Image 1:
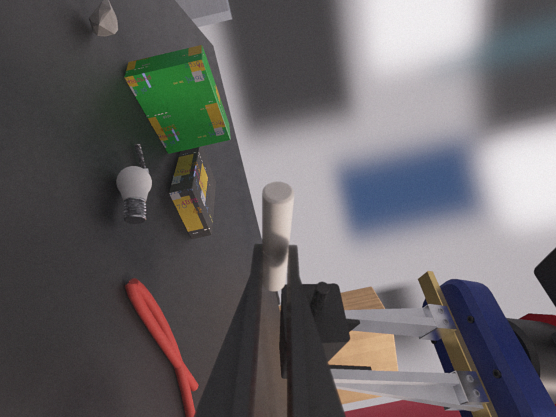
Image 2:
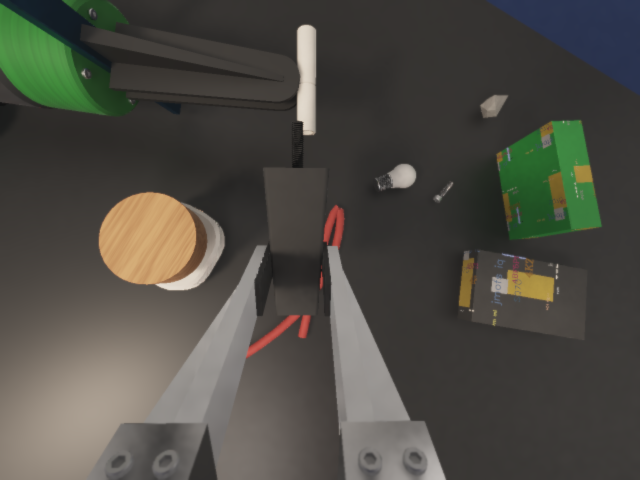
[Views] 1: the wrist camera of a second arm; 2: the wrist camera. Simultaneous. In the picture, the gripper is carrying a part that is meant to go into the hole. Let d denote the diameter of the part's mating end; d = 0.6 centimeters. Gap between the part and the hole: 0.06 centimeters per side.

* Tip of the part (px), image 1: (323, 287)
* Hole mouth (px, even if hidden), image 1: (273, 280)
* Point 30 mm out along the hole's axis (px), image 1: (272, 312)
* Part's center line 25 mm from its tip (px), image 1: (313, 313)
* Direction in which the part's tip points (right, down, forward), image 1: [0.08, -0.68, -0.73]
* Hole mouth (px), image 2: (306, 132)
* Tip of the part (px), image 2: (297, 122)
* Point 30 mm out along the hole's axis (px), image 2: (306, 188)
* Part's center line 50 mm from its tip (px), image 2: (297, 226)
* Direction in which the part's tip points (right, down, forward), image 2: [0.01, -0.99, -0.12]
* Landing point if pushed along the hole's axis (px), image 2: (297, 120)
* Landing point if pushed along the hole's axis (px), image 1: (323, 286)
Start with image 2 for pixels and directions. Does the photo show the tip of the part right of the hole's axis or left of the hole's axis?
Left
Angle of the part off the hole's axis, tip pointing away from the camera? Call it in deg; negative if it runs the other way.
-2.7
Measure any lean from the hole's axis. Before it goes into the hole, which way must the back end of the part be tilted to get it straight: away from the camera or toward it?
The back end must be tilted 2.7° toward the camera.
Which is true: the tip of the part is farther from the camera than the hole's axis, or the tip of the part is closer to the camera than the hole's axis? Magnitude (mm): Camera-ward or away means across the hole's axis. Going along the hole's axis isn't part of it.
Closer, 20.6 mm
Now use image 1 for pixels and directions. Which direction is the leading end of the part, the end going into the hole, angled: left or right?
right
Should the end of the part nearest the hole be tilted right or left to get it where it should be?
left
